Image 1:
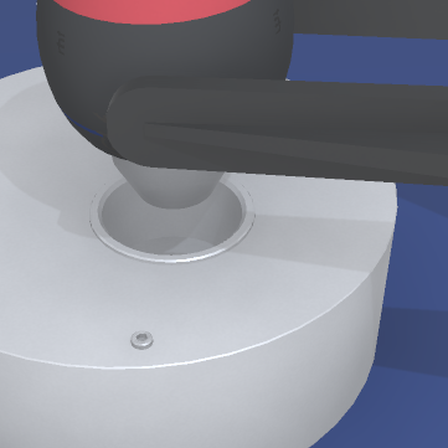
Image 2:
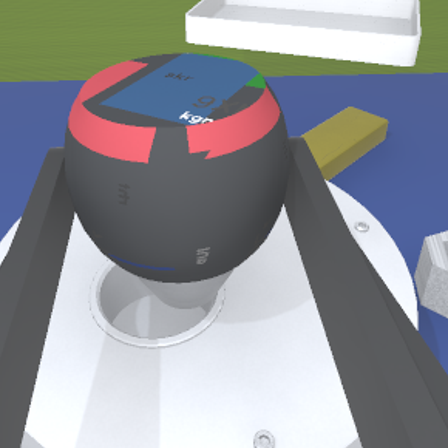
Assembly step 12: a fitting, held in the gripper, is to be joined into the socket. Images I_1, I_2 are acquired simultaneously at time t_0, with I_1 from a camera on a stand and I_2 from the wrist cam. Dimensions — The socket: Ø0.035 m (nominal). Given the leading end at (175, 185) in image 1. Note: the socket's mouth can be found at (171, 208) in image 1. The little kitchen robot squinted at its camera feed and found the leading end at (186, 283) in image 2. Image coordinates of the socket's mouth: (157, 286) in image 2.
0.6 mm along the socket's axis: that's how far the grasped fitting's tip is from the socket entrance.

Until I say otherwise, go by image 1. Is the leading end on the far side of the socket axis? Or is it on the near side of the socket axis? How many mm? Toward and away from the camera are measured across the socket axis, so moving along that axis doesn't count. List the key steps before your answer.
Image 1: leading end at (175, 185), socket at (171, 208)
Image 2: leading end at (186, 283), socket at (157, 286)
Let g be the gap along the axis, d the offset away from image 1's camera, and s the offset to the right in image 1
s ≈ 1.1 mm
In image 1 it looks 5.8 mm out along the axis: 0.8 g + 0.6 d = 5.8
In image 2 it looks 8.9 mm across the axis (right is positive): 1.0 d + 0.05 s = 8.9
Solving: g = 0.6 mm, d = 8.8 mm
Final answer: 8.8 mm to the far side
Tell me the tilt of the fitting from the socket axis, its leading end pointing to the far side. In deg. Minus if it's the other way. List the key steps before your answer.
If it were straight, the fitting would be seen about 54° from end-on
It's seen about 53° from end-on
Its tail end leans 54 - 53 = 1° to the near side, so its leading end points to the far side
Final answer: 1
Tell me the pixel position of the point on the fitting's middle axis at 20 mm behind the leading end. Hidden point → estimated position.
(171, 118)
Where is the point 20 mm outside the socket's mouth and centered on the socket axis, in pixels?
(170, 140)
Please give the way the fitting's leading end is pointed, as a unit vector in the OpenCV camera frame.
[0.07, 0.73, 0.67]
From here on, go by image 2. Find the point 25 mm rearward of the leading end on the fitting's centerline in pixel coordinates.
(181, 217)
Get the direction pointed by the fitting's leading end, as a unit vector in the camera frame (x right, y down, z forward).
[0.05, 0.89, 0.46]
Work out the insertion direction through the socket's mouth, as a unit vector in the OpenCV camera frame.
[0.03, 0.87, 0.49]
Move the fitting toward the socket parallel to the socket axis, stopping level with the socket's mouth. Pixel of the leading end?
(186, 284)
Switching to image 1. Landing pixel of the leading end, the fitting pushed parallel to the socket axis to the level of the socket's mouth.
(175, 187)
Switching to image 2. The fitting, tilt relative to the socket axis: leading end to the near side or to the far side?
near side
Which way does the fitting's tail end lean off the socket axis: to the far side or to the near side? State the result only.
far side
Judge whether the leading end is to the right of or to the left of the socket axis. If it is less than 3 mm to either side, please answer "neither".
right
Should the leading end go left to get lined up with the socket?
yes
